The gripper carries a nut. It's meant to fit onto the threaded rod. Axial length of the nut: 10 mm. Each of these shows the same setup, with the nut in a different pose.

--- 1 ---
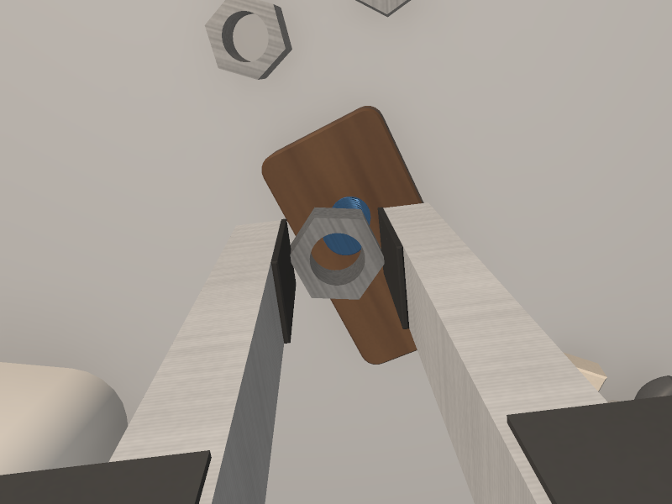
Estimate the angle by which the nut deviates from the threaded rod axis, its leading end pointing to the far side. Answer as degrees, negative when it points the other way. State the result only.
4
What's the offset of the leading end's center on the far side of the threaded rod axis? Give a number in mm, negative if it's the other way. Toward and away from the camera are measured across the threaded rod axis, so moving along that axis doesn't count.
0.8
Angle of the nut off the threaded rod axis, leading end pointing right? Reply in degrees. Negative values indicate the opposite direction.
-7
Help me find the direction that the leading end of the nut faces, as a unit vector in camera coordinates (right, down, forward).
[-0.04, -0.31, 0.95]

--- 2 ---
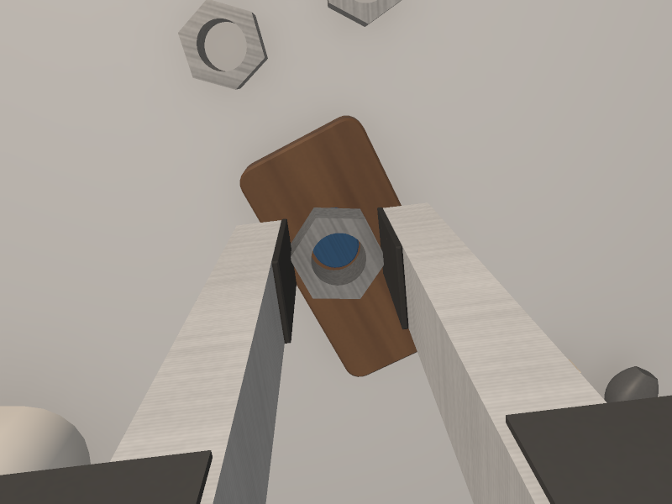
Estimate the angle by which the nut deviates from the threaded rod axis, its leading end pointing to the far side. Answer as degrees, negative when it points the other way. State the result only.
0
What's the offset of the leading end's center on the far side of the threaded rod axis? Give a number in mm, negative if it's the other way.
-1.4
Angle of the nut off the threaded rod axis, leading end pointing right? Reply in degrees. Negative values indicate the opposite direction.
-3
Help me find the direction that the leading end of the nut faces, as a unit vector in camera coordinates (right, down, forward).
[-0.09, -0.31, 0.95]

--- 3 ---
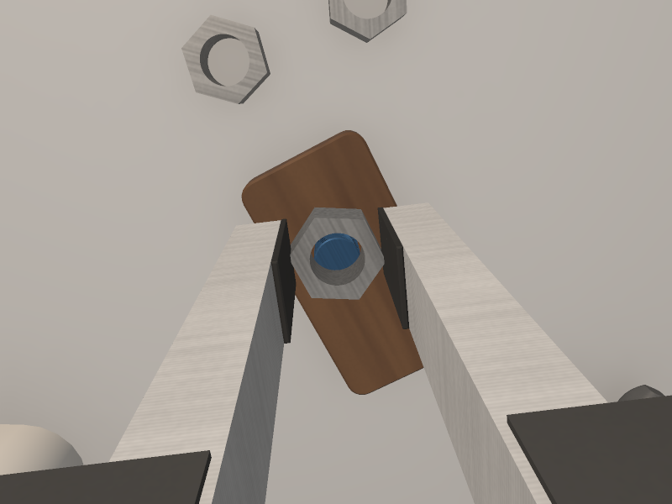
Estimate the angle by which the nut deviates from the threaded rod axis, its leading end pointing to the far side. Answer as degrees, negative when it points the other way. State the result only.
-2
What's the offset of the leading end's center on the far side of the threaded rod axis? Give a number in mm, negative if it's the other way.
-4.1
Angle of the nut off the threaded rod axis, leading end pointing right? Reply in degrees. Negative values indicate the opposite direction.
0
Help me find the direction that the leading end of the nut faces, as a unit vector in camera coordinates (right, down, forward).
[-0.04, -0.31, 0.95]
